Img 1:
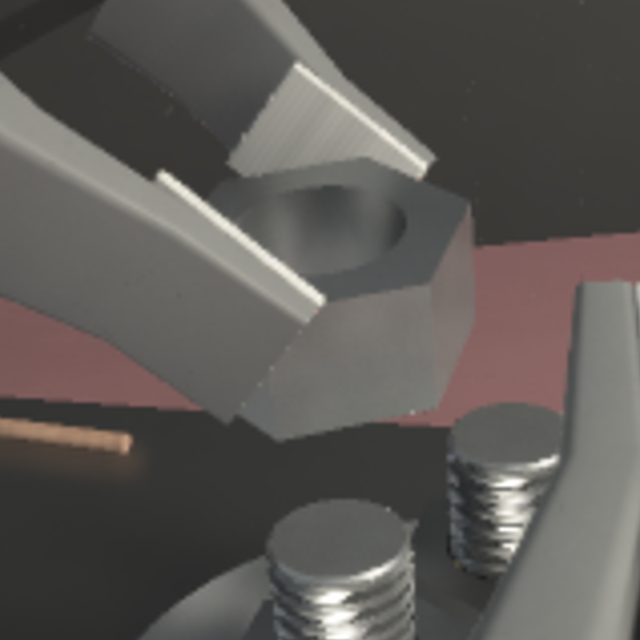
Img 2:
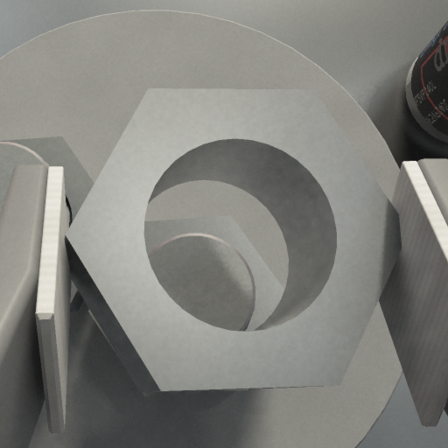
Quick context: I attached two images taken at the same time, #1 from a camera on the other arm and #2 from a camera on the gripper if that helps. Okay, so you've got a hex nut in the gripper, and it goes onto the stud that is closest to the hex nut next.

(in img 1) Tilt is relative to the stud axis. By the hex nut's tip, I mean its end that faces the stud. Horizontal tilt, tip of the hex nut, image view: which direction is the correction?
Left

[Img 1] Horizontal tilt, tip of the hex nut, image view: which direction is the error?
Right

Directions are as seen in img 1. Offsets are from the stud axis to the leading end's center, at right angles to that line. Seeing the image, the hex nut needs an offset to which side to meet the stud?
The left

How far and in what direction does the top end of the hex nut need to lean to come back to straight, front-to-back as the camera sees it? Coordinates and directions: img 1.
7° away from the camera

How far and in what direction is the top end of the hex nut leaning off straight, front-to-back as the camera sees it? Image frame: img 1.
7° toward the camera

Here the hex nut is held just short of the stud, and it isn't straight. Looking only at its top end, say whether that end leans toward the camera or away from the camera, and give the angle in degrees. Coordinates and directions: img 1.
Toward the camera, 7°
